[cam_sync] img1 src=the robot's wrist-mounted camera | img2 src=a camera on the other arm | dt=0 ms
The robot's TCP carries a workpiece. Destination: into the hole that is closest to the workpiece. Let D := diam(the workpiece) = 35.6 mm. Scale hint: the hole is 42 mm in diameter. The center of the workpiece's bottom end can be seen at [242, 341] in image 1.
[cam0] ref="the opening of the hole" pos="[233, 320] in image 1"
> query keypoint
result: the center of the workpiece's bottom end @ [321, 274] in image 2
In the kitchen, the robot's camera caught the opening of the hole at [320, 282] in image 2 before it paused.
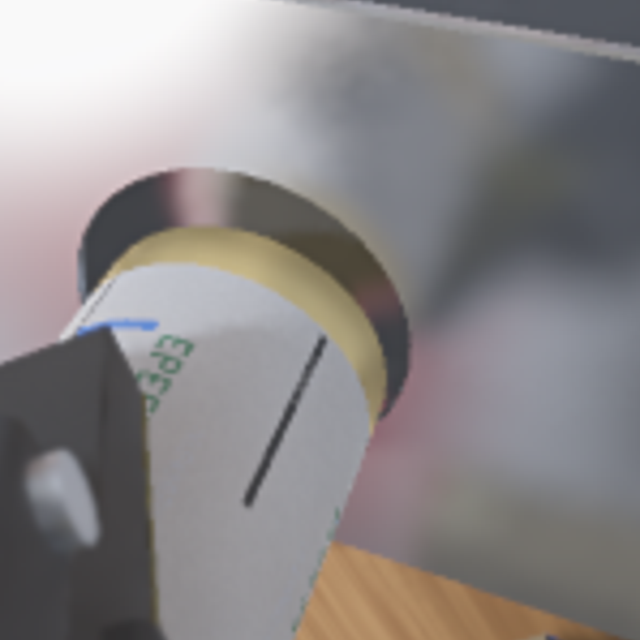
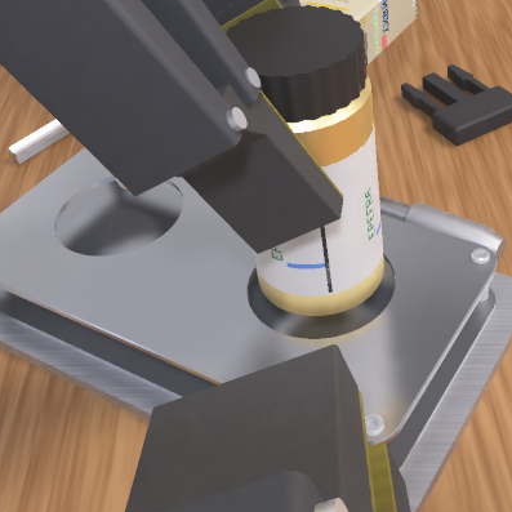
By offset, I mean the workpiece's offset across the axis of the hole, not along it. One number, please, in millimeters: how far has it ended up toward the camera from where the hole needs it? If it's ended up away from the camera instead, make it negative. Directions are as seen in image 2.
-3.0 mm
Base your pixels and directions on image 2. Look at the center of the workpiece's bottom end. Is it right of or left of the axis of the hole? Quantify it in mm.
right, 0.6 mm
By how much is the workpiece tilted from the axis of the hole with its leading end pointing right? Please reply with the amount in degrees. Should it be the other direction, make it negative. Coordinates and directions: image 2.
0
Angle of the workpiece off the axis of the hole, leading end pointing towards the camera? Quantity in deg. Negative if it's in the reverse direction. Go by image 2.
0
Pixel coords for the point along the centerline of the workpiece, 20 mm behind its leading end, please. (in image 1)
[178, 457]
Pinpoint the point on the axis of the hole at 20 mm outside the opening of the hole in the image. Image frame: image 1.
[168, 434]
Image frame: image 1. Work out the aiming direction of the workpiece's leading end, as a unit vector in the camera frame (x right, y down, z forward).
[0.41, -0.56, 0.72]
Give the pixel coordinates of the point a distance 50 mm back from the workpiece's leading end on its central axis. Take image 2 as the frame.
[301, 128]
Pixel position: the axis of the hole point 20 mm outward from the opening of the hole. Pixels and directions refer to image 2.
[313, 228]
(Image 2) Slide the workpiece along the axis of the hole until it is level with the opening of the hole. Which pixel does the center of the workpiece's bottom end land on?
[321, 275]
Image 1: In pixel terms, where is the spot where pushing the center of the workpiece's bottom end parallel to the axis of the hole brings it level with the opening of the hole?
[243, 340]
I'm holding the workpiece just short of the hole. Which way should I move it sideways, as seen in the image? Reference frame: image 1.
Left.
